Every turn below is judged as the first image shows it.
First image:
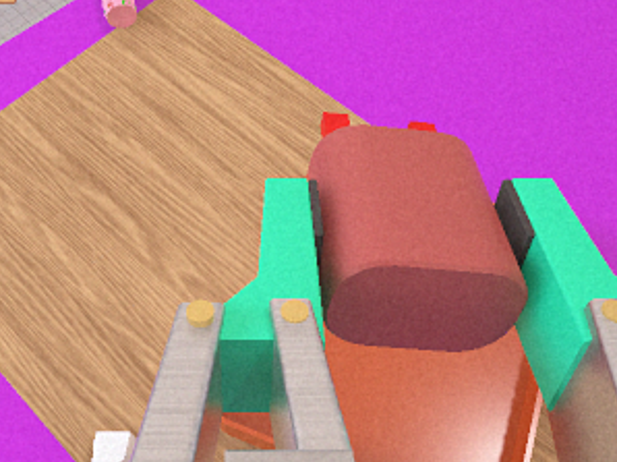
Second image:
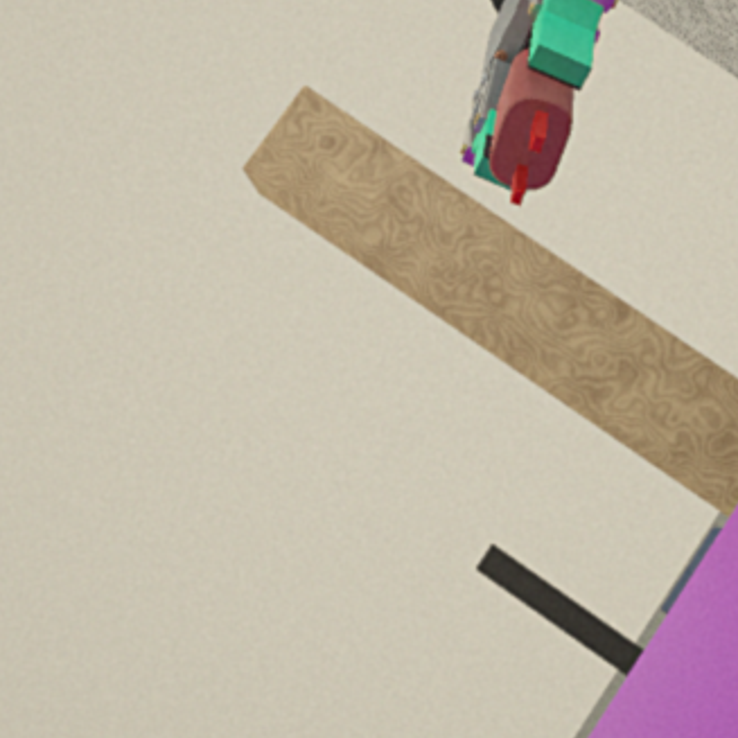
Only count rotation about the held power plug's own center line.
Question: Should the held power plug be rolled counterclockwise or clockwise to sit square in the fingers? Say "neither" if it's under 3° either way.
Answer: Counterclockwise
